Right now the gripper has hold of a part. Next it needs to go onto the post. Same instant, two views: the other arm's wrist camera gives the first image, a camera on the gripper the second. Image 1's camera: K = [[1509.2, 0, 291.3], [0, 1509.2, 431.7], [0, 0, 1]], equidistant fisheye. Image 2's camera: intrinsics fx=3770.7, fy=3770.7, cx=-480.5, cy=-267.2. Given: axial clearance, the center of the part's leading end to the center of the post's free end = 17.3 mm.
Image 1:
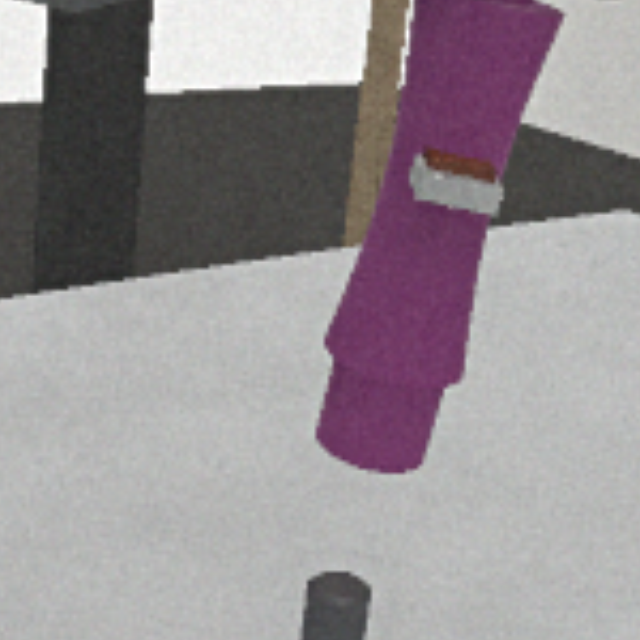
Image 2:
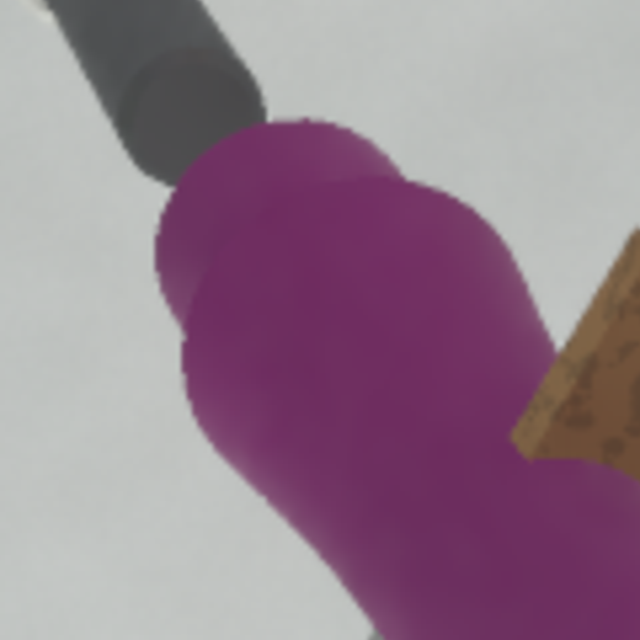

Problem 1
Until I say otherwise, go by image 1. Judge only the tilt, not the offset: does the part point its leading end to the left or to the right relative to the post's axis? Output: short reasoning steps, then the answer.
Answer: Leading end at (369, 447)
30 mm back along its center line: (438, 192)
If it were straight, that would be at (403, 184)
The difference has a component of 35.7 px to the right
At about 9.63 px/mm, that's 35.7 / 9.63 = 3.7 mm
Its rear end leans asin(3.7 / 30) = 7° that way, so its leading end points to the left
=> Left

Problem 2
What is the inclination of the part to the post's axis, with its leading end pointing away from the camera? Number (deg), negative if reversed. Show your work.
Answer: If it were straight, the part would be seen about 67° from end-on
It's seen about 66° from end-on
Its rear end leans 67 - 66 = 1° nearer to the camera, so its leading end points further from the camera
=> 1

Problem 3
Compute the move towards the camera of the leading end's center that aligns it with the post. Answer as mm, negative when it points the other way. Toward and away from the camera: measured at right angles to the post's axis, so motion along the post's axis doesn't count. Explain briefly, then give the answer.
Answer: Image 1: leading end at (369, 447), post at (339, 583)
Image 2: leading end at (284, 241), post at (194, 122)
Let g be the gap along the axis, d the offset away from image 1's camera, and s the offset to the right in image 1
s ≈ 1.3 mm
In image 1 it looks 15.3 mm out along the axis: 0.88 g + 0.47 d = 15.3
In image 2 it looks 0.7 mm across the axis (right is positive): 0.91 d + 0.41 s = 0.7
Solving: g = 17.3 mm, d = 0.2 mm
=> 0.2
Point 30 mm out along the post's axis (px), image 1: (371, 338)
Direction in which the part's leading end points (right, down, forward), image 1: [-0.22, 0.88, 0.41]
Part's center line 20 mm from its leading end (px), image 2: (421, 433)
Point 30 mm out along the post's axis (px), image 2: (316, 320)
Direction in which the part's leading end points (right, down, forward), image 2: [-0.09, -0.27, 0.96]
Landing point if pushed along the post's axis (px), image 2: (216, 133)
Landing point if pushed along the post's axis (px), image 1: (351, 584)
